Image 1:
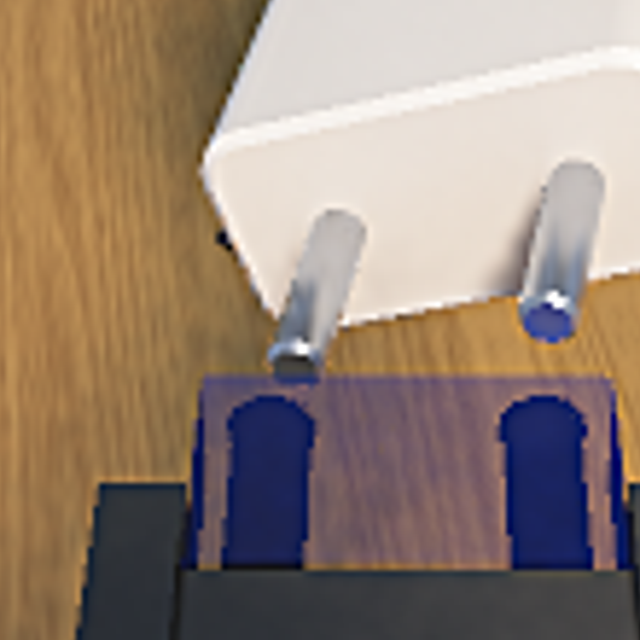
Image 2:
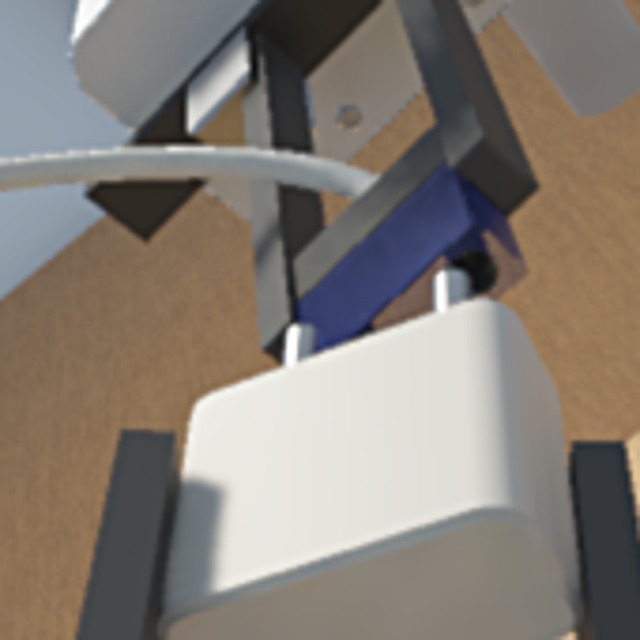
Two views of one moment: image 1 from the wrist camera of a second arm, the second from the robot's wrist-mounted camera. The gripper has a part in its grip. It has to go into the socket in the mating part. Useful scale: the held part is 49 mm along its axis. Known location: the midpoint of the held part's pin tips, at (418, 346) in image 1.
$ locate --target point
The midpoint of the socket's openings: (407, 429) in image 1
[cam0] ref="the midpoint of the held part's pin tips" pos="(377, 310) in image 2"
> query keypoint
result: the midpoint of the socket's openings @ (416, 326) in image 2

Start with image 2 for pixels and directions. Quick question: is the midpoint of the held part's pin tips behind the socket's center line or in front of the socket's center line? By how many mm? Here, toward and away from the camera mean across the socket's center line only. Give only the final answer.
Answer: 4.5 mm in front

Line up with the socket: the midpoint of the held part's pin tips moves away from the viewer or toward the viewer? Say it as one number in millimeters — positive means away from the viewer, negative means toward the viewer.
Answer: +4.5

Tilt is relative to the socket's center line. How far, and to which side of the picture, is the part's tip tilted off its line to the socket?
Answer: 8° to the right

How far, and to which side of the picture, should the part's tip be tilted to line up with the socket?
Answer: 8° to the left

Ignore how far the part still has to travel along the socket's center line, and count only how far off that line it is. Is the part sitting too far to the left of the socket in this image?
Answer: Yes

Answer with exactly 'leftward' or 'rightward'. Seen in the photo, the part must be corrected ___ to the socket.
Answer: rightward

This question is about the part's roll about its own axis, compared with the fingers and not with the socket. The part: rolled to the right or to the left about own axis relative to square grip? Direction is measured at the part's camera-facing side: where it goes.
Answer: Left

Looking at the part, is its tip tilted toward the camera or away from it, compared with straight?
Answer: toward

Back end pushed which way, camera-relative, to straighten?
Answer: Toward the camera.

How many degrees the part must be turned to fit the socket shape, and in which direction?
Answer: 20° counterclockwise

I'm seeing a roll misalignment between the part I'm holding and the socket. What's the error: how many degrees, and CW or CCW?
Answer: 20° CW
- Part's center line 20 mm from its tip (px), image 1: (462, 185)
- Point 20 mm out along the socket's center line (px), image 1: (407, 260)
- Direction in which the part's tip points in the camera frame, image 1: [-0.17, 0.63, -0.76]
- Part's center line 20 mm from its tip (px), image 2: (374, 423)
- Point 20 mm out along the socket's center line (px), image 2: (438, 420)
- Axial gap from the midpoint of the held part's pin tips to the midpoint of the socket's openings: 1.9 mm
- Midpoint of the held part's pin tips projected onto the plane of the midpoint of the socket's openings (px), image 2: (375, 302)
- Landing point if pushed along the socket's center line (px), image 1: (418, 363)

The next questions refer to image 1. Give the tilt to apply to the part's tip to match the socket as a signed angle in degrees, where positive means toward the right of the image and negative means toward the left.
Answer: +10°

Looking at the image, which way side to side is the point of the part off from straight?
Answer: Left
